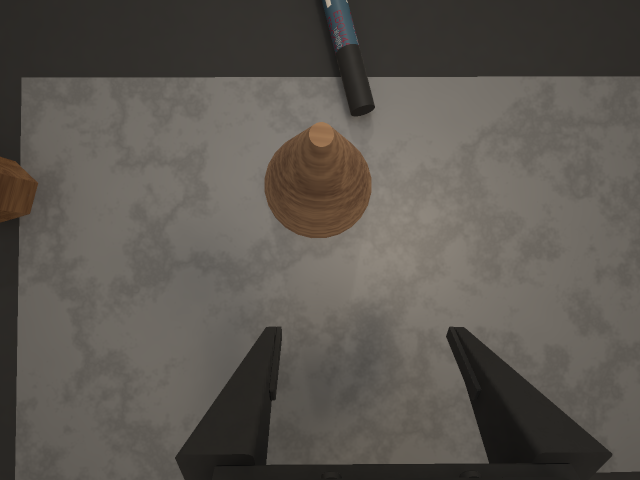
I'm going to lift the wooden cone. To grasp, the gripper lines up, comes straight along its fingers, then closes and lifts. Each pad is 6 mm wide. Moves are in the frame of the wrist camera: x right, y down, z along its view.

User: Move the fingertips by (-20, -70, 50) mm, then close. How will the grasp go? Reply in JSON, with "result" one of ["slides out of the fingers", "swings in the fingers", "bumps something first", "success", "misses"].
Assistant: {"result": "success"}
